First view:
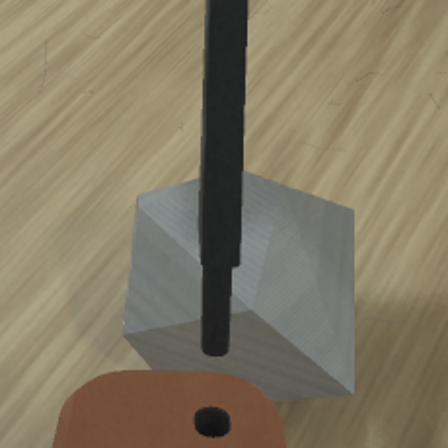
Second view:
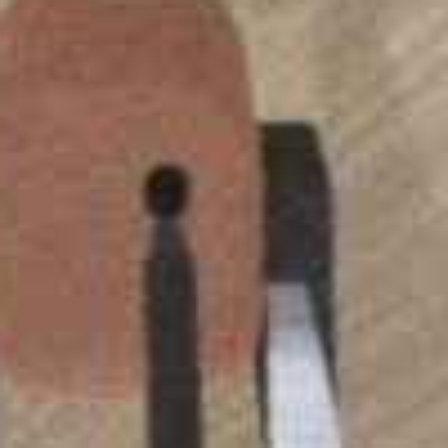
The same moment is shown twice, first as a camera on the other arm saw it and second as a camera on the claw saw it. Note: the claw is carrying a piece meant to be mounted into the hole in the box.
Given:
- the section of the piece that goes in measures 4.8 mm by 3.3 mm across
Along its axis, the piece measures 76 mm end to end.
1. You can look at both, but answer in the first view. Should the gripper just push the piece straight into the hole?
Yes. It's lined up and straight, so push it straight in.
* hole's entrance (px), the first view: [212, 421]
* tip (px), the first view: [214, 345]
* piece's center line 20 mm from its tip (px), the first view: [219, 183]
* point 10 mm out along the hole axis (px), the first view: [214, 348]
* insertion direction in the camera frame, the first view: [0.00, 0.95, 0.30]
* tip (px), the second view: [168, 244]
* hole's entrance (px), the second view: [167, 192]
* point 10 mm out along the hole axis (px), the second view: [168, 243]
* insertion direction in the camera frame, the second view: [0.03, -0.25, 0.97]
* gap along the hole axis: 10.4 mm
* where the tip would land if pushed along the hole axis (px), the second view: [167, 192]
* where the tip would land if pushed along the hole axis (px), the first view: [212, 421]
